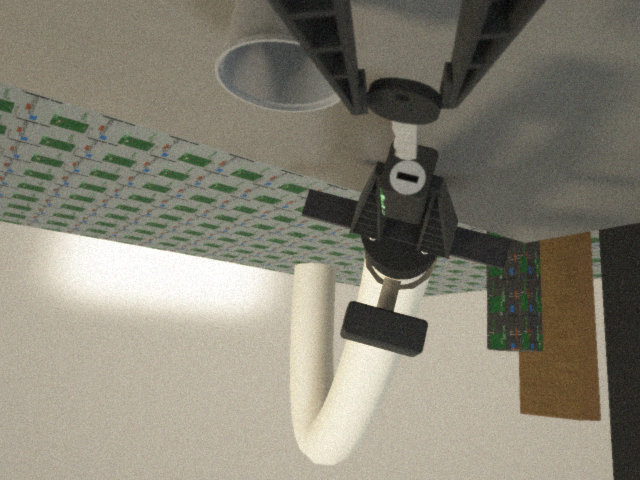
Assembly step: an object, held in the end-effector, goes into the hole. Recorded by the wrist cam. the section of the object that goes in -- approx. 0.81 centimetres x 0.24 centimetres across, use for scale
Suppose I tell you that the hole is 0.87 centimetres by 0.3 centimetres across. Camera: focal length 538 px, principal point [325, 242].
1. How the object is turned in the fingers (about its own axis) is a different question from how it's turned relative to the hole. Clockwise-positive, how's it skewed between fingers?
+15°

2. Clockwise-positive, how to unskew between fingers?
-15°

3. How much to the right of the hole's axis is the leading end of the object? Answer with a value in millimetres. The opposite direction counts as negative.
-1.5

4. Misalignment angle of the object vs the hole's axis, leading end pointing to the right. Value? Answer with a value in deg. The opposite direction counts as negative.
+2

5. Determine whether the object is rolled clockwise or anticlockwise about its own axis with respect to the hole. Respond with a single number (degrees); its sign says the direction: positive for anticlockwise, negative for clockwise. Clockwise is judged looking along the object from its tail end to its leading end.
+2

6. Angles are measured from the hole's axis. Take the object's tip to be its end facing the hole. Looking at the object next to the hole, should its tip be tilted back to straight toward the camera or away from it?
Its tip should be tilted back away from the camera.

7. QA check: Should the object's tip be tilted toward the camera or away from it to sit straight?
The tip should be tilted 2° away from the camera.
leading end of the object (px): [405, 156]
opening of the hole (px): [407, 177]
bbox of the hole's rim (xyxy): [395, 171, 419, 183]
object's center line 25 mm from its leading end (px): [404, 128]
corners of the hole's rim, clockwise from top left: [397, 171], [419, 176], [417, 183], [395, 178]
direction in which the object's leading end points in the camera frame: [0.15, 0.20, 0.97]
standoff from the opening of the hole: 25.2 mm
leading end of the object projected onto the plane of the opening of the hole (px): [403, 176]
